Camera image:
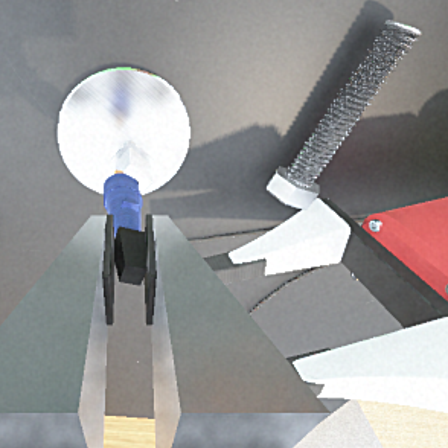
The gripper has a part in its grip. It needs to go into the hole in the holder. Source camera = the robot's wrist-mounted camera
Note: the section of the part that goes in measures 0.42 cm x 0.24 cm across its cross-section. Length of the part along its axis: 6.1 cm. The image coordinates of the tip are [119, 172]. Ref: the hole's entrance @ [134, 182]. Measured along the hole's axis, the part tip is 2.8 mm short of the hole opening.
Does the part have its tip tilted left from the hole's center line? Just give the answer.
Yes
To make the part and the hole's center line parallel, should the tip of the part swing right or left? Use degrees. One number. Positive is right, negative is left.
3
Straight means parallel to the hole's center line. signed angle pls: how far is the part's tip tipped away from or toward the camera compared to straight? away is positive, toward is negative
+7°
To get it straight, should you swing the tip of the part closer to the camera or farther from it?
closer
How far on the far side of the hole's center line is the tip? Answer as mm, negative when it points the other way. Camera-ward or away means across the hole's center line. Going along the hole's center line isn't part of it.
-5.9
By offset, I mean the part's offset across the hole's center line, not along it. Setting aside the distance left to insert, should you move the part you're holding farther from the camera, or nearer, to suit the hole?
Farther
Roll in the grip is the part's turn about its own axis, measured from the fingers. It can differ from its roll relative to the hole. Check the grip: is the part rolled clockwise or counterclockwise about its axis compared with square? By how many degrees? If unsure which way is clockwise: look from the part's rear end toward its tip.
Unclear from this view: probably between 22° clockwise and 15° counterclockwise. A closer look or another angle would help.
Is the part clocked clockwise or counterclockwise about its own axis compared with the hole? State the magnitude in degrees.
Hard to tell from this view: somewhere between 9° counterclockwise and 47° counterclockwise. A closer look or another angle would help.
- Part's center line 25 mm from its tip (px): [123, 202]
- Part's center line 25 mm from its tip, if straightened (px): [119, 211]
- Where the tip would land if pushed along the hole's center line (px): [118, 168]
